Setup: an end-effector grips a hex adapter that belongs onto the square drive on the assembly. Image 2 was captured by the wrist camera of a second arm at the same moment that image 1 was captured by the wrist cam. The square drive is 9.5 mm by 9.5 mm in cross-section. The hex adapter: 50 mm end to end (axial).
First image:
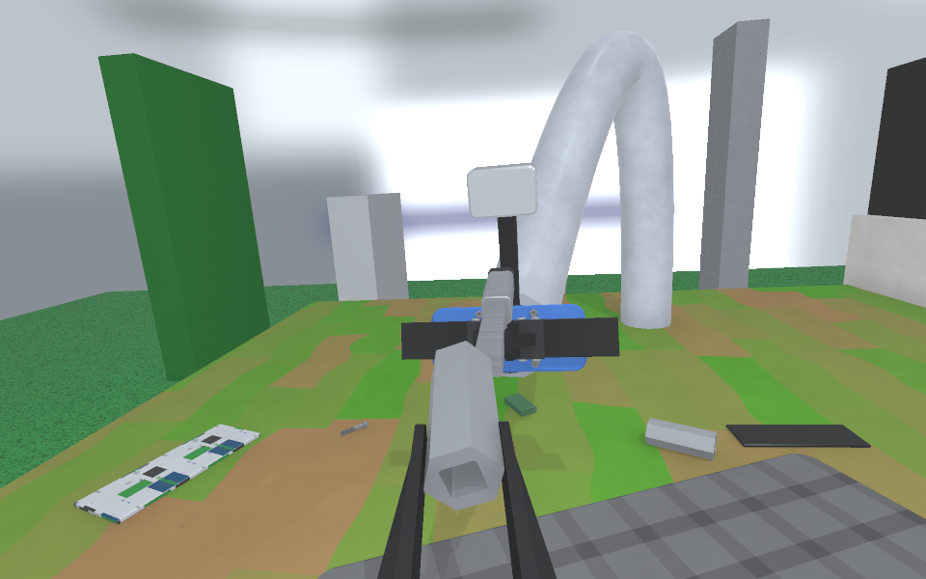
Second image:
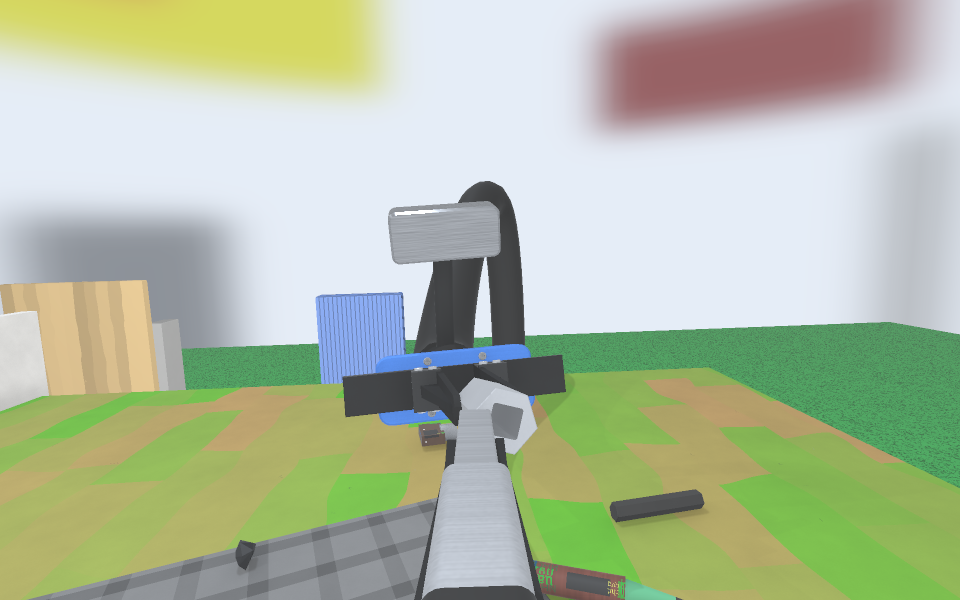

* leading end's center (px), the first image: (460, 366)
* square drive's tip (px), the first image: (488, 364)
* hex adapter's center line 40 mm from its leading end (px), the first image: (462, 451)
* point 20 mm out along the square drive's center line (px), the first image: (483, 395)
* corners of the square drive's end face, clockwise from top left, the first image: (473, 352), (501, 352), (502, 376), (475, 377)
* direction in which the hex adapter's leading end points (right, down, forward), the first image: [-0.03, -0.42, 0.91]
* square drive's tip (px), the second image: (475, 424)
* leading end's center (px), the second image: (505, 421)
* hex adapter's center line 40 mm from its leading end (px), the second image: (484, 405)
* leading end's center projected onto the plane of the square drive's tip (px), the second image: (505, 423)
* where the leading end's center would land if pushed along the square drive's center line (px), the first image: (461, 364)
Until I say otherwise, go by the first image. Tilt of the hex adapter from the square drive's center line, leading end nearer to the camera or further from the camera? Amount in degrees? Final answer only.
nearer, 4 degrees
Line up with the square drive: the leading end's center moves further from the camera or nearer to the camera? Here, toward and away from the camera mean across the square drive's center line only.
nearer
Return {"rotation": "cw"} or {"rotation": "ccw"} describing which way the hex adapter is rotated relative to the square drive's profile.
{"rotation": "ccw"}
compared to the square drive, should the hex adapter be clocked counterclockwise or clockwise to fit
clockwise
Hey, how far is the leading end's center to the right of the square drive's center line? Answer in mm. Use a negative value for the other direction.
-9.2
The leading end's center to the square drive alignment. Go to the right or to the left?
right
